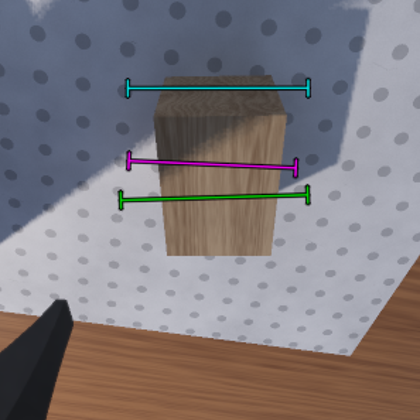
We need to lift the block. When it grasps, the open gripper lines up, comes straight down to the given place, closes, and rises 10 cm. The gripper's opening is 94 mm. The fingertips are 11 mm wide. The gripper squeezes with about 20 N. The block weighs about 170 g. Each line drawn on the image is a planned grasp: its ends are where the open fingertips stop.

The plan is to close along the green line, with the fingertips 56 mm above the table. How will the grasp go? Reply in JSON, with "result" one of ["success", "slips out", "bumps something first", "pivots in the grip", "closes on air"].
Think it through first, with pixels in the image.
Open fingertips: (120, 200) and (307, 194)
Way in: clear.
Between the pads: nothing. They close 2 mm short of it.
Answer: {"result": "closes on air"}
